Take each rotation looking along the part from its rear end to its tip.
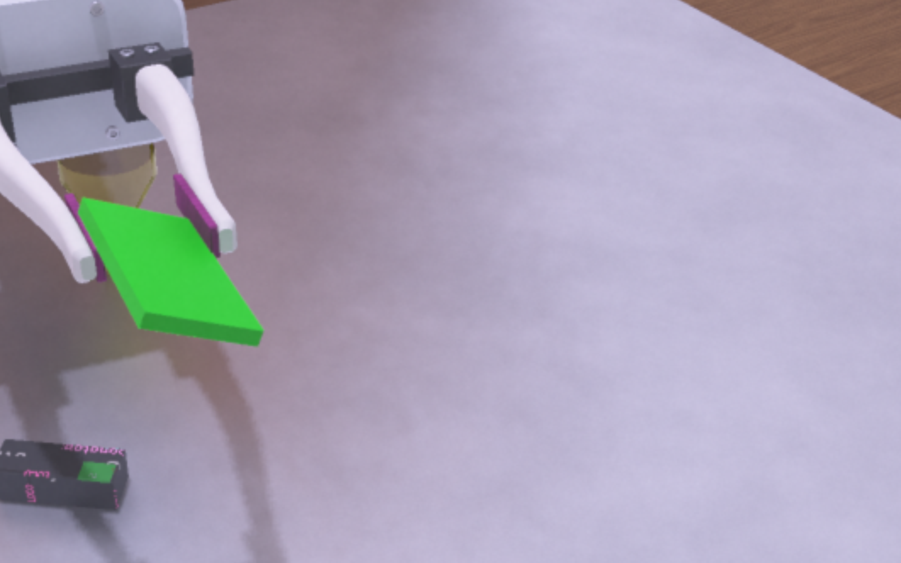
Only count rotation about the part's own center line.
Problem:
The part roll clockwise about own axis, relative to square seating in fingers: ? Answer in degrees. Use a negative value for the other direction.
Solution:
-24
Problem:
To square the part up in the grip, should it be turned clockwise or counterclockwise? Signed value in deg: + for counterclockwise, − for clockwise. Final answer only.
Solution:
-24
